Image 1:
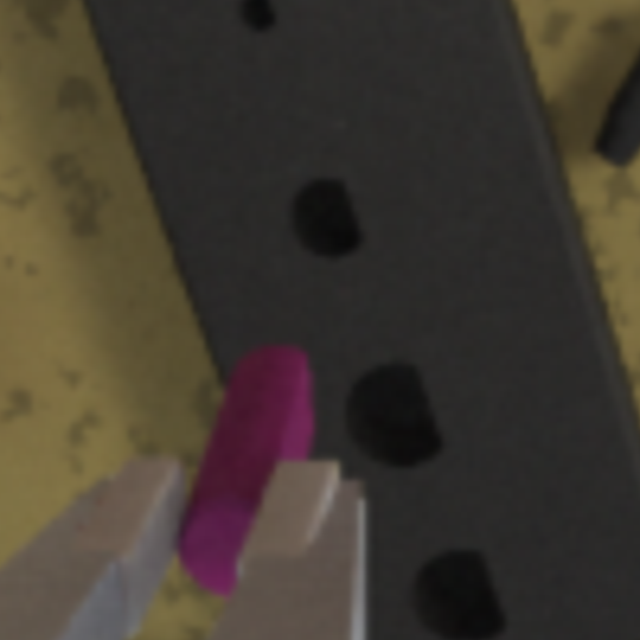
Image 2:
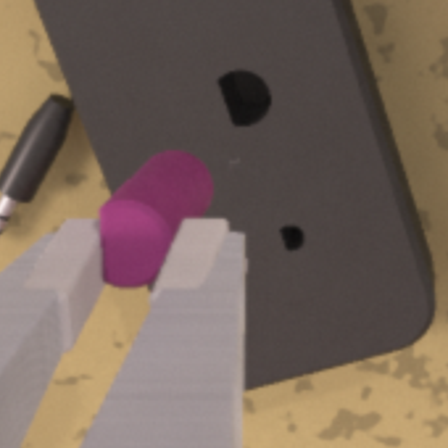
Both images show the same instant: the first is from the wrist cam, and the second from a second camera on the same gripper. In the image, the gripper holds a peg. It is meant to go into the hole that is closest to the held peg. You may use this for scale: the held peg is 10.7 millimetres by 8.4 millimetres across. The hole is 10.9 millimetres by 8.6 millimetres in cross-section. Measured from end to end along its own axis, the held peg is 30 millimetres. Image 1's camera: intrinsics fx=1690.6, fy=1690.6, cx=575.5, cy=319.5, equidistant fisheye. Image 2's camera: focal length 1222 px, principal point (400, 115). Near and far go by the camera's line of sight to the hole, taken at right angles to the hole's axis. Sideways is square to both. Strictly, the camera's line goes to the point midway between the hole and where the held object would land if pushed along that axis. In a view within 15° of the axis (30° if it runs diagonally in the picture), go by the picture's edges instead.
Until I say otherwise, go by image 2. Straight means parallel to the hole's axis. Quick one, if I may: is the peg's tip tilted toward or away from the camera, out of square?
Away
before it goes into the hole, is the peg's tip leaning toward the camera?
no
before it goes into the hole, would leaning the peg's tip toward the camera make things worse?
no
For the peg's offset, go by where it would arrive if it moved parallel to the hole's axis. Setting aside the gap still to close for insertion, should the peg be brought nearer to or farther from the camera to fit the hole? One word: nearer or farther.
farther
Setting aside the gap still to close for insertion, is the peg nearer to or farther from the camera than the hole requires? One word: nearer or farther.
nearer
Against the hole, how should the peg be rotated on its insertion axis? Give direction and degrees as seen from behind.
Anticlockwise 17°
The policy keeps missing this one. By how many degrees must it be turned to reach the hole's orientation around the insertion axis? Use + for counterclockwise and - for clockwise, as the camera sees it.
17°
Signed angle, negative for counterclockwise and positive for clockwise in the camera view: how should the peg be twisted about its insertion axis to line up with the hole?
-17°
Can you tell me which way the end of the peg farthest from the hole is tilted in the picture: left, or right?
Left
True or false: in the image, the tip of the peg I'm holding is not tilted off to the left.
True
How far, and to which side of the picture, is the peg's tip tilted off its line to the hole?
4° to the right
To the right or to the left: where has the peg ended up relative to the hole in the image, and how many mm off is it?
To the left, 3.7 mm
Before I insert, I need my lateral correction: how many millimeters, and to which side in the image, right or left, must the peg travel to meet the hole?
3.7 mm, right
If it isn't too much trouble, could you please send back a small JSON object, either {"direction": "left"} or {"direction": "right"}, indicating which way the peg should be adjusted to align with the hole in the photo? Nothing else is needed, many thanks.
{"direction": "right"}
